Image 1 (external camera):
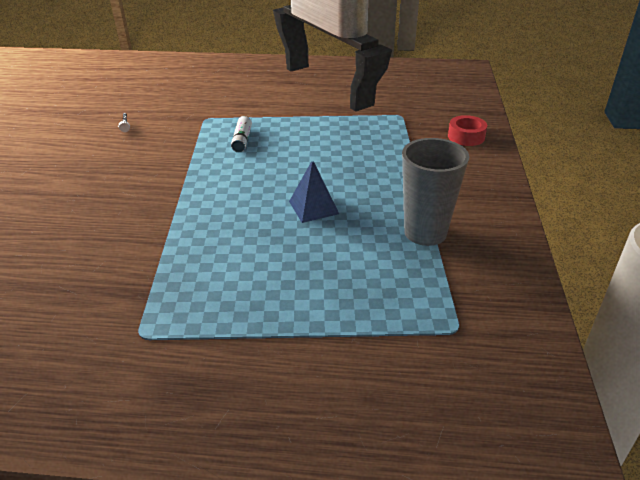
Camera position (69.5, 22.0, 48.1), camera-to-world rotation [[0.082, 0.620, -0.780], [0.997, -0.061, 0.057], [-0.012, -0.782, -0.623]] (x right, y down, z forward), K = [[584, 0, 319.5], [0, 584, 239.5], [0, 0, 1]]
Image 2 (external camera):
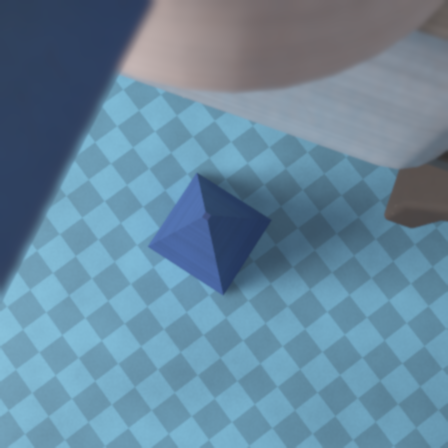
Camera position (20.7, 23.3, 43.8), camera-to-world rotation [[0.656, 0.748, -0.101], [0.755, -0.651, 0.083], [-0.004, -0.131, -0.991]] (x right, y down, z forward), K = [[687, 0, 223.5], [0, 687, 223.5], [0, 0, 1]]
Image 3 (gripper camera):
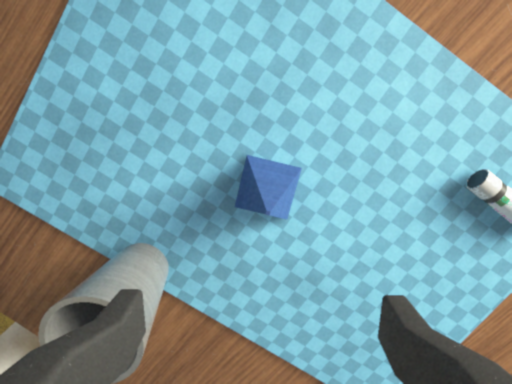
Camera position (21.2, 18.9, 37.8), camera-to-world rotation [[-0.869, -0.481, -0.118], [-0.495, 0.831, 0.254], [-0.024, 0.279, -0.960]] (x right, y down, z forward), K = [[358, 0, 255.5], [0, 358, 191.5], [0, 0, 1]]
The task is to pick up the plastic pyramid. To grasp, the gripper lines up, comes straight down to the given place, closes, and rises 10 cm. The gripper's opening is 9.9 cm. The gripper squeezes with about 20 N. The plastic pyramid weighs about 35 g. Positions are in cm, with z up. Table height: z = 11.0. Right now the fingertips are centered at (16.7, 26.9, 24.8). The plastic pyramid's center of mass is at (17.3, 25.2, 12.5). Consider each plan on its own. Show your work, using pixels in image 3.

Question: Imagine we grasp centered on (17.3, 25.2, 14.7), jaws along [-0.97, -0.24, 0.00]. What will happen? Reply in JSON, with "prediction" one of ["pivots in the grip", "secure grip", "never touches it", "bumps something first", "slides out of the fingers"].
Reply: Open fingertips: (196, 182) and (336, 220)
Their height above the table: 3.7 cm
Way in: clear.
The fingers overlap it by 2.1 cm from their tips.
Width at the pads: 1.7 cm
Once gripped, the pads press on it about 20° from head-on.
Weight: about 35 g
Center of mass: (267, 193), 0.0 cm horizontally from the middle of where it's gripped
The pads can hold that.
Answer: {"prediction": "secure grip"}

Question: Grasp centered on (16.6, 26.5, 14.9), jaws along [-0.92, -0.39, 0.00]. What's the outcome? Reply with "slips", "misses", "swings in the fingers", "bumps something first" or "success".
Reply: Open fingertips: (195, 214) and (339, 231)
Their height above the table: 3.9 cm
Way in: clear.
The fingers overlap it by 1.5 cm from their tips.
Width at the pads: 1.5 cm
Once gripped, the pads press on it about 20° from head-on.
Weight: about 35 g
Center of mass: (267, 193), 0.5 cm horizontally from the middle of where it's gripped
The pads can hold that.
Answer: success

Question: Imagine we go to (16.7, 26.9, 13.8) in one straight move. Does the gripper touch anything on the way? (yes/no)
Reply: Path of the gripper's tip: (261, 315) to (262, 221)
Height above the table: 13.8 cm to 2.8 cm
Nothing is in the way.
Answer: no
